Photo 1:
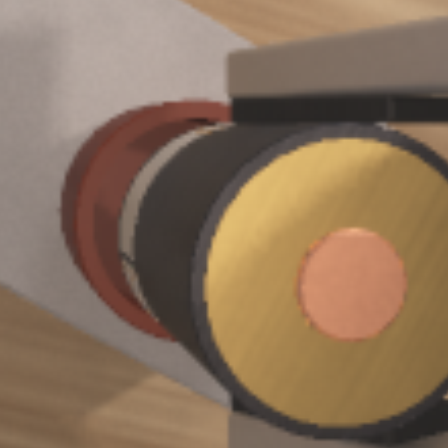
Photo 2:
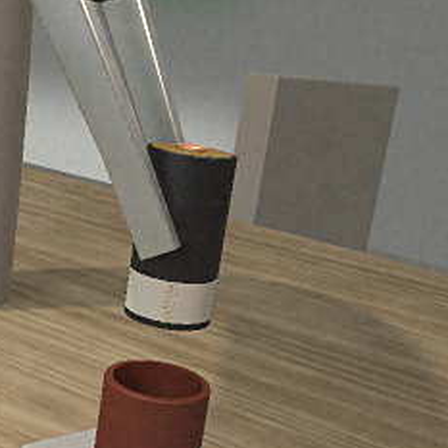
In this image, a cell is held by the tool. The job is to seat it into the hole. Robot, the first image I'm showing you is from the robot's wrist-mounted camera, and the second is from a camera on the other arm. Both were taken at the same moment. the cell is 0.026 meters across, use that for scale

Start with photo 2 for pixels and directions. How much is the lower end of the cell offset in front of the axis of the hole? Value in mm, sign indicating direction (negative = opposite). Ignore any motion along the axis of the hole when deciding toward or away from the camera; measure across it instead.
0.0

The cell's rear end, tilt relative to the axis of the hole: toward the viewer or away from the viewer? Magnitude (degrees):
0°

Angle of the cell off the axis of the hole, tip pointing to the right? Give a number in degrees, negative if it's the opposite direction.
0
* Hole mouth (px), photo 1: [196, 222]
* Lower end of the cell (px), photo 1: [226, 234]
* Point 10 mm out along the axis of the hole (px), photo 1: [210, 228]
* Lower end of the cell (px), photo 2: [166, 316]
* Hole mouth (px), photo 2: [157, 379]
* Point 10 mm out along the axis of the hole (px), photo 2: [162, 348]
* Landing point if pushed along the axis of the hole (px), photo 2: [157, 379]
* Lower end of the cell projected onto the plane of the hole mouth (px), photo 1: [197, 222]

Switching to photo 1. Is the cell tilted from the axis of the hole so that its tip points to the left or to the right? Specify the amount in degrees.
0°
